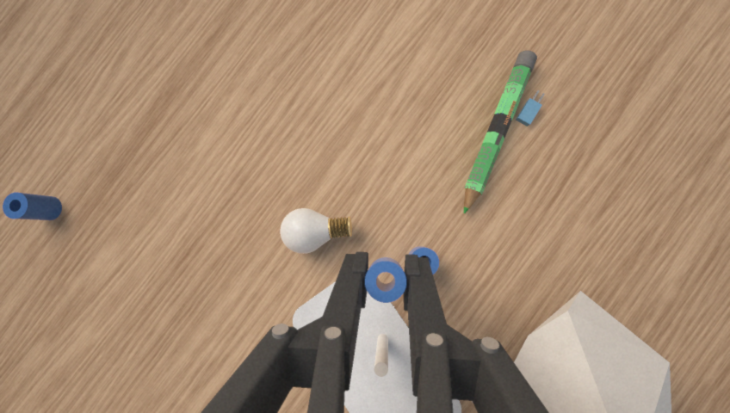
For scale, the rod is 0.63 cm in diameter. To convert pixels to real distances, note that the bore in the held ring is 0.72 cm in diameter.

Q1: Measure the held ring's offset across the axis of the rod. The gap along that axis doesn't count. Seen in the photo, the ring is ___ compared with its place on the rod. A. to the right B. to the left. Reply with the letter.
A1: A

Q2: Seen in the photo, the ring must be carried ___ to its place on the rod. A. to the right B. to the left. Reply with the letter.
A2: B

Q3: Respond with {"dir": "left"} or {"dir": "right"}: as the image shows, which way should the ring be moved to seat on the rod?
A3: {"dir": "left"}

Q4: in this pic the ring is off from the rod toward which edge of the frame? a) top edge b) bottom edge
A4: a

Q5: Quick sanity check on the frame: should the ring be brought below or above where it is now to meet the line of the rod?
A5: Below
